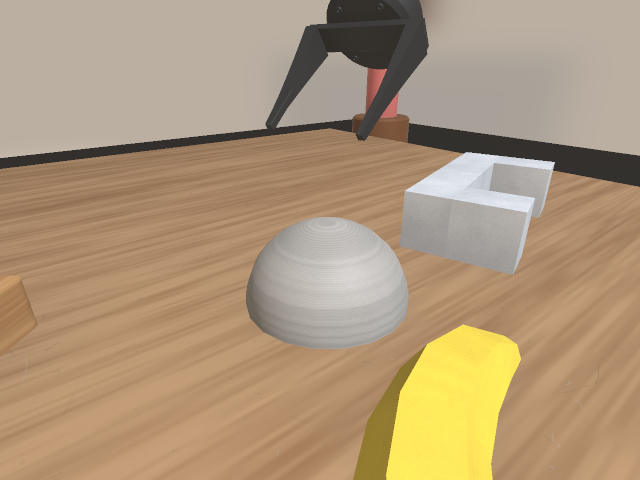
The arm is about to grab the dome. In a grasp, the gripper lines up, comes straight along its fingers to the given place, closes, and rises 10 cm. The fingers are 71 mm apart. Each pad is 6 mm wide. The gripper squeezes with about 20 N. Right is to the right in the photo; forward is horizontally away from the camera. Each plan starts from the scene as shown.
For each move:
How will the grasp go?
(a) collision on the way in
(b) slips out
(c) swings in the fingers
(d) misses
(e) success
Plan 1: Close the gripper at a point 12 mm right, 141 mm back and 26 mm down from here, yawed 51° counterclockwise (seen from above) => b
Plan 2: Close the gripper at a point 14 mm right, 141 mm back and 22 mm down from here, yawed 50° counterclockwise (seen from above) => b
